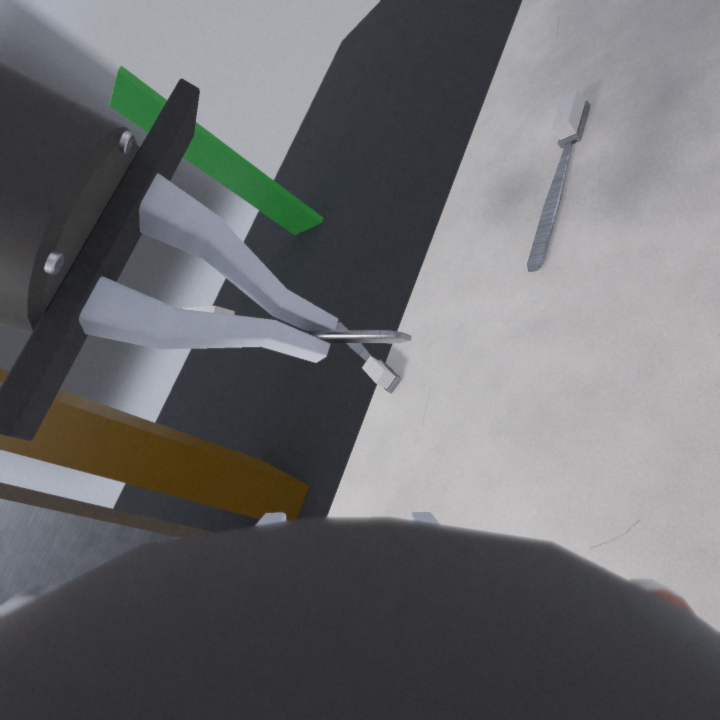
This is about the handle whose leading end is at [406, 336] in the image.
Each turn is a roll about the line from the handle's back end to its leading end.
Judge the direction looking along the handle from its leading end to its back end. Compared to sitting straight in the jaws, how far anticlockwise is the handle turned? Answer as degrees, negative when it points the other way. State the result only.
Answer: 17
